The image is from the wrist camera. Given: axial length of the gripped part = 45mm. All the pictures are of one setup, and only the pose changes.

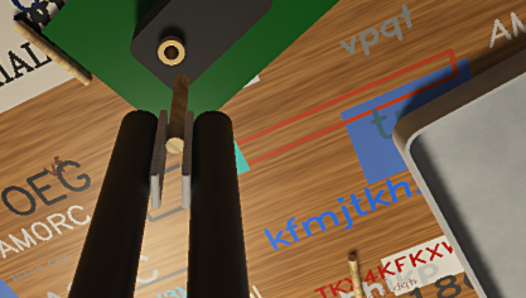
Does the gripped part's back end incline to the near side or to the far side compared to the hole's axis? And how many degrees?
2.1° to the far side
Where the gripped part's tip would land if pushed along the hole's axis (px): [180, 54]

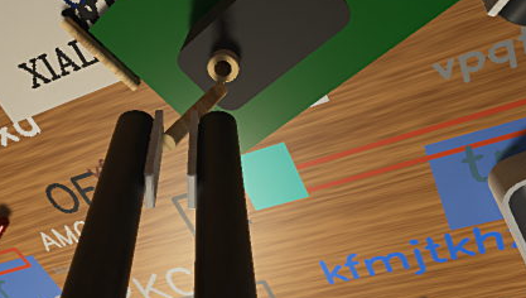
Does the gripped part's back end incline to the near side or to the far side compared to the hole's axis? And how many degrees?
1.0° to the near side
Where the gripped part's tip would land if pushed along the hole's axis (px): [221, 85]

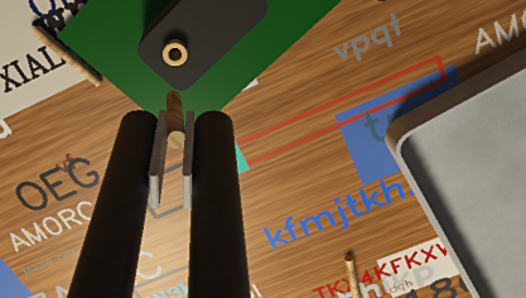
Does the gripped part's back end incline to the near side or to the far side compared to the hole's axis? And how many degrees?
7.3° to the near side
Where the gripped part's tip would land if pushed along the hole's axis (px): [176, 58]

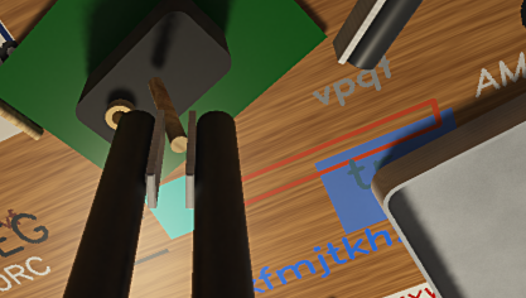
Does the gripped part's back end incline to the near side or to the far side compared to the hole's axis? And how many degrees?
3.1° to the near side
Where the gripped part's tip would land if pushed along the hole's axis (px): [155, 82]

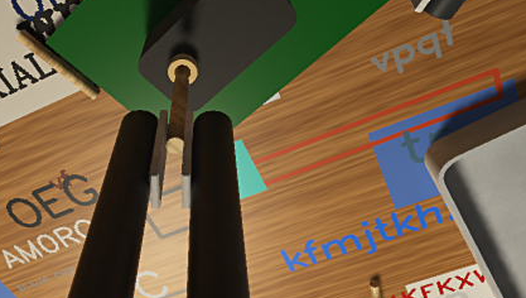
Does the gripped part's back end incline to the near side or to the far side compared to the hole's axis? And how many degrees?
0.0°
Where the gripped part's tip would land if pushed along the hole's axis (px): [182, 72]
